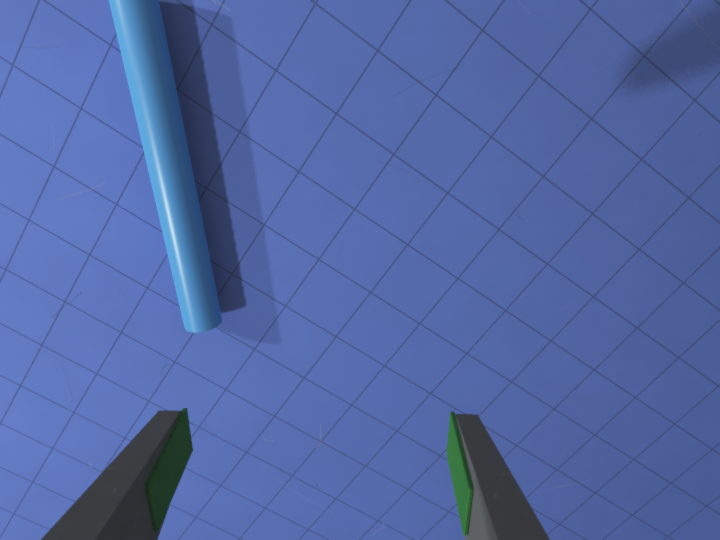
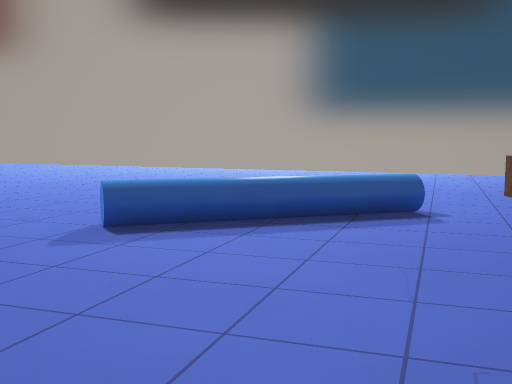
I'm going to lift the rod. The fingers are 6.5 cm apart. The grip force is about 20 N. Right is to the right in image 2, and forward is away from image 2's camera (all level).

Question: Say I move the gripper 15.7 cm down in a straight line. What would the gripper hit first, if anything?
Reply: Nothing
